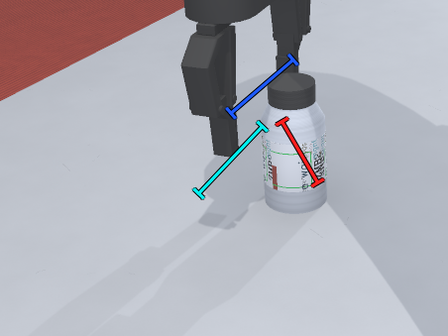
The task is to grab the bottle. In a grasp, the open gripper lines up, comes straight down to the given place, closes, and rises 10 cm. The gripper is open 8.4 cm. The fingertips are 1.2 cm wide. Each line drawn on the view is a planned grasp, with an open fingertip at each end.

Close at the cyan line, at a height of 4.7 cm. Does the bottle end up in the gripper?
No
